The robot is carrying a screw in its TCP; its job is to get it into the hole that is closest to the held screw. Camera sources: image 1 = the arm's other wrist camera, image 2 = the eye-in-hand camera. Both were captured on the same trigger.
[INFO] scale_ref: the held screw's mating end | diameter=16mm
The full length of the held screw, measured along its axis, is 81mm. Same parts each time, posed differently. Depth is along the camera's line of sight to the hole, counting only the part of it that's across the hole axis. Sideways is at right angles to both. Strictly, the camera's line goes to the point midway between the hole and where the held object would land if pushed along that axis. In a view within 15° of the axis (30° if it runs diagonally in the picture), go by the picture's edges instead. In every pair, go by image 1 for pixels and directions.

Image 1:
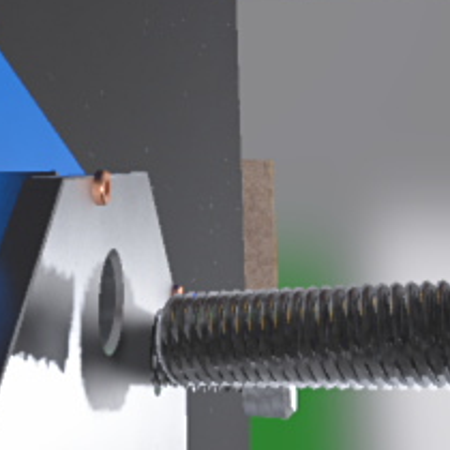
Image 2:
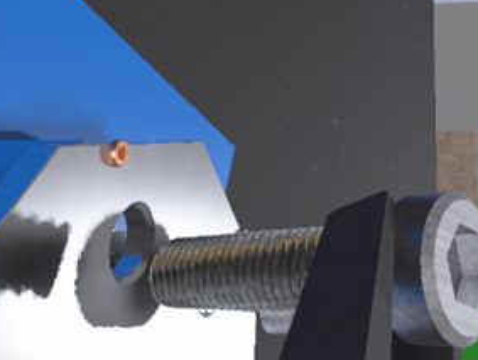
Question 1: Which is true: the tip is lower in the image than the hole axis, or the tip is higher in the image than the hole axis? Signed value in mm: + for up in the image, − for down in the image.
-6.3
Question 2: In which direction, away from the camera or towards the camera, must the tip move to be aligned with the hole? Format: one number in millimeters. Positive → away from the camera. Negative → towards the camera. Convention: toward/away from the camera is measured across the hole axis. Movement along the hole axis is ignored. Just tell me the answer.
+1.3
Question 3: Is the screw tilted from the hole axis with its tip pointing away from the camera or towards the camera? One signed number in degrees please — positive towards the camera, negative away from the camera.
-24
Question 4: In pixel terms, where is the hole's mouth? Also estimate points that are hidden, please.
(111, 300)
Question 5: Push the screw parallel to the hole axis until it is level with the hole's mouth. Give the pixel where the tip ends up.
(108, 335)

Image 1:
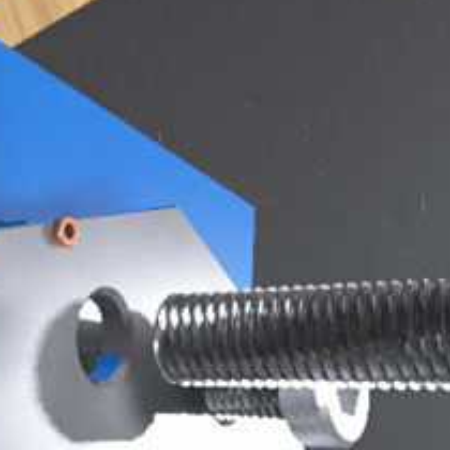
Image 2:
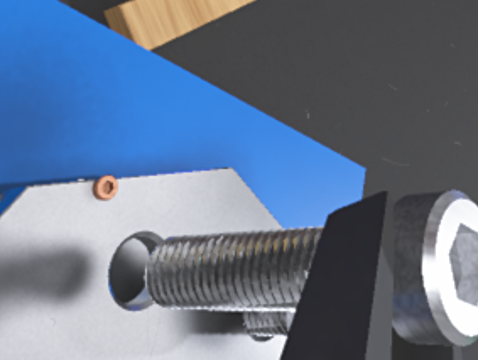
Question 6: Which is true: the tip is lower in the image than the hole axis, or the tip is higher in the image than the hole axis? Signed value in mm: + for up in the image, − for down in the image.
-0.5
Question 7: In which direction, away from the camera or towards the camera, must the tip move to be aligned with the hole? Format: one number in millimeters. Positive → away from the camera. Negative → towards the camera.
+6.9
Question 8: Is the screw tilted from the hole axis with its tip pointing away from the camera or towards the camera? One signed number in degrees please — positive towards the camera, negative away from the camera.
+1
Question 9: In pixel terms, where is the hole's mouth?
(106, 336)
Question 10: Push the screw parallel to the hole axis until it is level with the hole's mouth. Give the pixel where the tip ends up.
(84, 339)
